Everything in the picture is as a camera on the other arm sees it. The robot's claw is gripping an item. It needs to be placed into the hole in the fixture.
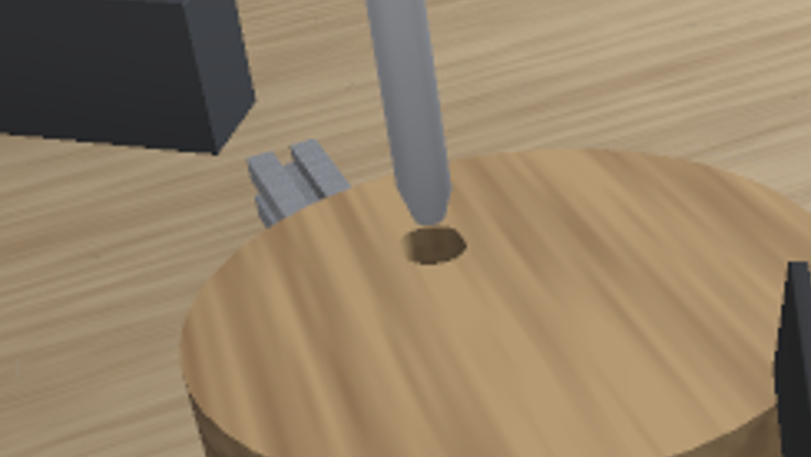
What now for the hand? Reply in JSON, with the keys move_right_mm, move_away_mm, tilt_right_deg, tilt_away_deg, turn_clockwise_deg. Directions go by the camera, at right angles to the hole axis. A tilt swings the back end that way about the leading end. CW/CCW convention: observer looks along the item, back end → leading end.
{"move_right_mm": 0.0, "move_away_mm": 0.0, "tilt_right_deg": 0, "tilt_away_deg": 0, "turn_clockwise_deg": 0}

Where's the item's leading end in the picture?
(428, 216)

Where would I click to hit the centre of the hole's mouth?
(432, 244)

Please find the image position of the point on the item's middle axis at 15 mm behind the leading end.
(410, 99)

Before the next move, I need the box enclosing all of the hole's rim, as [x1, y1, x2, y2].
[399, 226, 466, 264]

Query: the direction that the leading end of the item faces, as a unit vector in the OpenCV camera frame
[0.07, 0.86, 0.50]

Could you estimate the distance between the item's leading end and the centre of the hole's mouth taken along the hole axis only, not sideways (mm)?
4.0

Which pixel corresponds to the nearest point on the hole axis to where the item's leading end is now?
(428, 216)

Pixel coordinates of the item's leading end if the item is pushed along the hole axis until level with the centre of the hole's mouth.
(432, 244)
